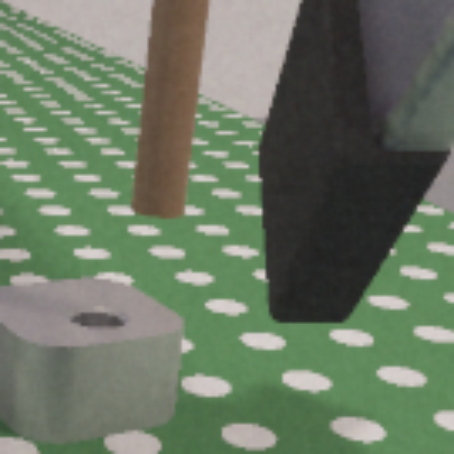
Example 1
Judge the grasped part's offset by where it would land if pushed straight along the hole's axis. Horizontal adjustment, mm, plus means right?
-9.1 mm
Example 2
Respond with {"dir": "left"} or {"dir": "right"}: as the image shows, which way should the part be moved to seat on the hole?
{"dir": "left"}
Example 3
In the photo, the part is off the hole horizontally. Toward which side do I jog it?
The left side
